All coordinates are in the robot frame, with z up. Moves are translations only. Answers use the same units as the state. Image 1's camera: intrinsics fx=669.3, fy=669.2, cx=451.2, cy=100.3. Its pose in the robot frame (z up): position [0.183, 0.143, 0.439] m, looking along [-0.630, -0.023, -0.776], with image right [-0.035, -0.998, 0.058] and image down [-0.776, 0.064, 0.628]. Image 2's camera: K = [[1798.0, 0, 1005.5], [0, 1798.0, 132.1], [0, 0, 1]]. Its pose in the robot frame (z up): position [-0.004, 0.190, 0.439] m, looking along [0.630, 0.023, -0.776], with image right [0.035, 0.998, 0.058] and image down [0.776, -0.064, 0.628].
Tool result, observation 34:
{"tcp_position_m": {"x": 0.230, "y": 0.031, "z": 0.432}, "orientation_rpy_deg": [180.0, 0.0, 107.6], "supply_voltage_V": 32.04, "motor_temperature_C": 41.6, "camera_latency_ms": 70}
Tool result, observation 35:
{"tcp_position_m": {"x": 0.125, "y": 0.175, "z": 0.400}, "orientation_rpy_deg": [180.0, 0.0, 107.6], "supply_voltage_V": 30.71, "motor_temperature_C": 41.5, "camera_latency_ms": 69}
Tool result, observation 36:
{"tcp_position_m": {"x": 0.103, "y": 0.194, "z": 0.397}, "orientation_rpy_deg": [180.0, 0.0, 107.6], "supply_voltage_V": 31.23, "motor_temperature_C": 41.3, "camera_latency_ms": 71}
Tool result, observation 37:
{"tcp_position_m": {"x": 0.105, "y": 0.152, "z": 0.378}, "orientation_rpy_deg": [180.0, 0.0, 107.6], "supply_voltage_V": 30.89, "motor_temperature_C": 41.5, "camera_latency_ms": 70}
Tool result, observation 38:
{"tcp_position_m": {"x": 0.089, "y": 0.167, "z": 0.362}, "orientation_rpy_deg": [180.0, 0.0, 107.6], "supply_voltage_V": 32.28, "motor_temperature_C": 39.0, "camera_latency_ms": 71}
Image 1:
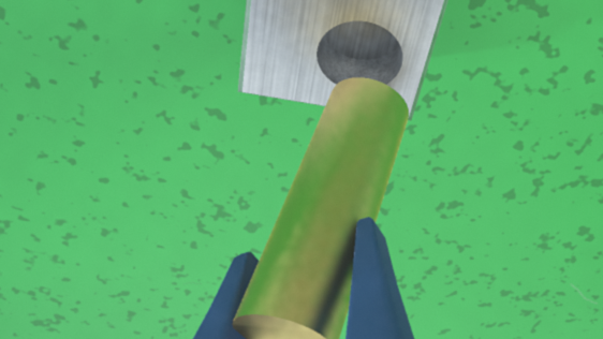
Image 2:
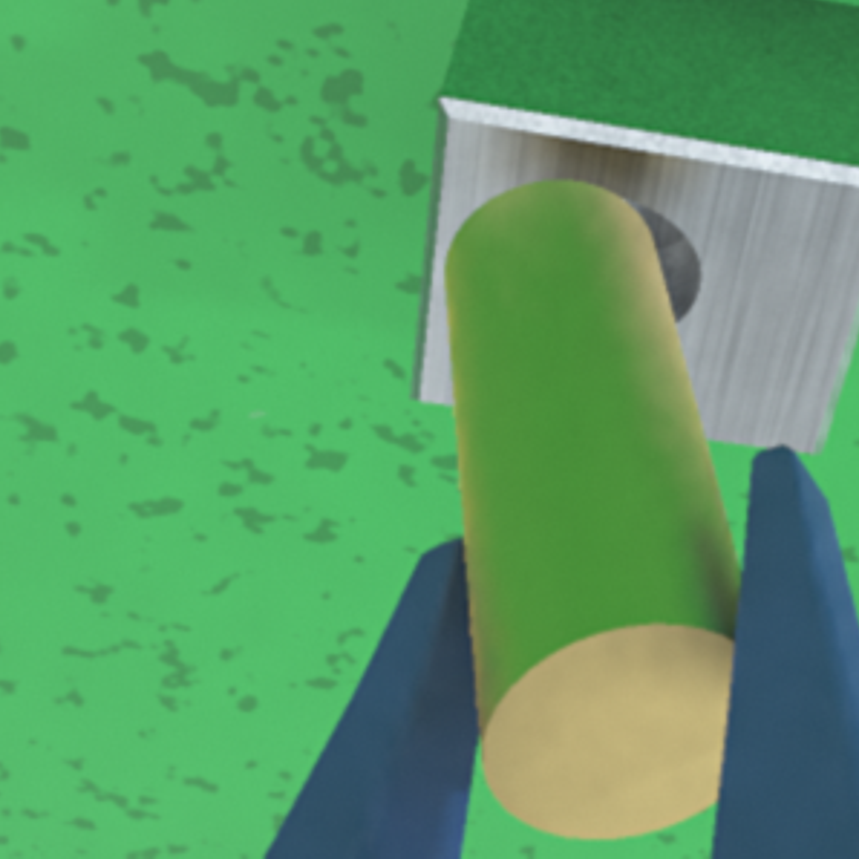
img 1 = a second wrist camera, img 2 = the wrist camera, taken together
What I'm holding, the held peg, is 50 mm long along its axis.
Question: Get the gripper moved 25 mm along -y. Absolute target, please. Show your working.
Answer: Now at {"x": 0.089, "y": 0.167, "z": 0.362}
Move by {"x": 0.000, "y": -0.025, "z": 0.000}
x: 0.089 + 0.000 = 0.089
y: 0.167 - 0.025 = 0.142
z: 0.362 + 0.000 = 0.362
So: {"x": 0.089, "y": 0.142, "z": 0.362}

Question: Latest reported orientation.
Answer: [180.0, 0.0, 107.6]

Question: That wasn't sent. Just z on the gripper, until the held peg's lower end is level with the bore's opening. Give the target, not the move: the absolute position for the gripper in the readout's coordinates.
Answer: {"x": 0.089, "y": 0.167, "z": 0.355}
